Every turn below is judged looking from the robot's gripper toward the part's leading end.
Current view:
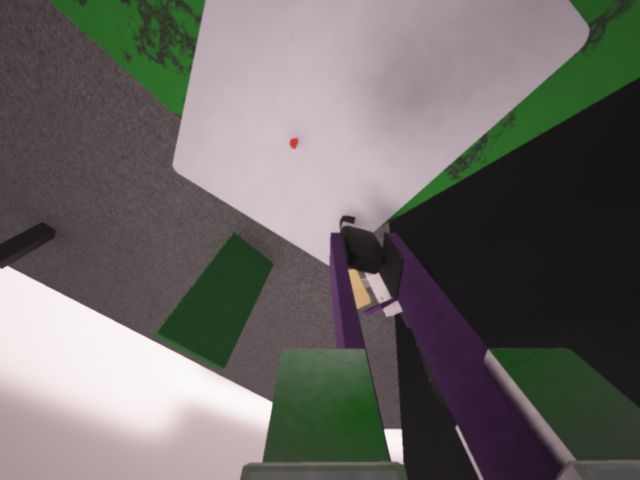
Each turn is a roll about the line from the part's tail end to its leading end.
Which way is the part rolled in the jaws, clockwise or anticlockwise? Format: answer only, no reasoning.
clockwise

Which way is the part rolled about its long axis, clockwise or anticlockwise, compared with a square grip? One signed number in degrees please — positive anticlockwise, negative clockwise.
-16
